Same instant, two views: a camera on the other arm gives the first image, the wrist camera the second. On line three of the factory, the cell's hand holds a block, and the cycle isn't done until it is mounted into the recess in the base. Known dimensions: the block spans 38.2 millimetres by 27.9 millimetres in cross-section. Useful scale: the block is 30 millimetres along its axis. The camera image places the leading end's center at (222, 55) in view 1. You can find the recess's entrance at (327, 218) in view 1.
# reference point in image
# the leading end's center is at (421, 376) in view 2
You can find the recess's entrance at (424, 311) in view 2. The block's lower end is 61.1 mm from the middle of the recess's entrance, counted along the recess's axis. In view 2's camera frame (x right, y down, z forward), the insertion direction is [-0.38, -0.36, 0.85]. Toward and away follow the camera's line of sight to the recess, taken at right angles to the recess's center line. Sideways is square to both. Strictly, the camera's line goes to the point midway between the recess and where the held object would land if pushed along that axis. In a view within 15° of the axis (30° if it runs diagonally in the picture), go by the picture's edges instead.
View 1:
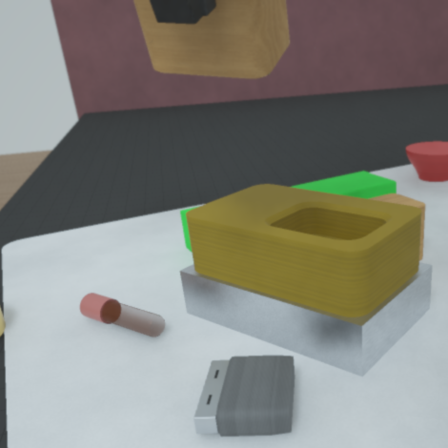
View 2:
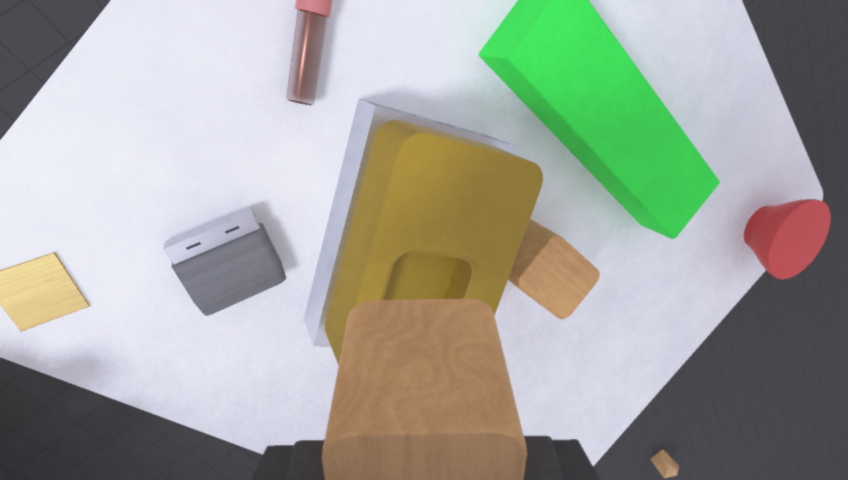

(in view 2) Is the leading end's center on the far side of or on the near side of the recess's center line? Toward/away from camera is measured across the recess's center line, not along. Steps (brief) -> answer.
View 2: leading end at (421, 376), recess at (424, 311)
View 1: leading end at (222, 55), recess at (327, 218)
Let g be the gap along the axis, d the offset away from view 2's camera, and s the offset to the right in view 2
s ≈ -10.0 mm
In view 2 it looks 9.9 mm out along the axis: 0.61 g + 0.79 d + 0.04 s = 9.9
In view 1 it looks 52.0 mm out along the axis: 0.94 g + 0.07 d + 0.32 s = 52.0
Solving: g = 61.3 mm, d = -34.3 mm
Answer: near side

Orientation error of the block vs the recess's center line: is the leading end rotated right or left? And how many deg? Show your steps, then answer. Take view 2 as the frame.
Leading end at (421, 376)
20 mm back along its center line: (423, 461)
If it were straight, that would be at (465, 446)
The difference has a component of 42.9 px left
At about 6.08 px/mm, that's 42.9 / 6.08 = 7.1 mm
Its back end leans asin(7.1 / 20) = 21° that way, so its leading end points right
Answer: right, 21°

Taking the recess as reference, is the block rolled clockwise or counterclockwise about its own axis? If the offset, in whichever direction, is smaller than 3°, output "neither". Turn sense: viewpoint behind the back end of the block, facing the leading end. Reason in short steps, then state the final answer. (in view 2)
Across its leading end, its midline runs from (354, 377) to (488, 374)
Matched to the recess, that would run from (356, 360) to (483, 390)
So it's rolled about 19° counterclockwise
Answer: counterclockwise
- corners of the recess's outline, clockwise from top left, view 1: (262, 222), (308, 201), (392, 215), (352, 240)
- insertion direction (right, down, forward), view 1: [0.05, 0.90, 0.44]
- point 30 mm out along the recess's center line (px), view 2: (462, 361)
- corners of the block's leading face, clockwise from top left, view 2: (347, 301), (493, 298), (483, 438), (360, 441)
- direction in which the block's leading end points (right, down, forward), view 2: [-0.02, -0.47, 0.88]
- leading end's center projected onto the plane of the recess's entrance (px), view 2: (347, 257)
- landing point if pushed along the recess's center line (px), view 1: (243, 237)

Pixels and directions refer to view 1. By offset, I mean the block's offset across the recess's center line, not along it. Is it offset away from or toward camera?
Toward

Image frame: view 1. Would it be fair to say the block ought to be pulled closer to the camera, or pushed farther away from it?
pushed
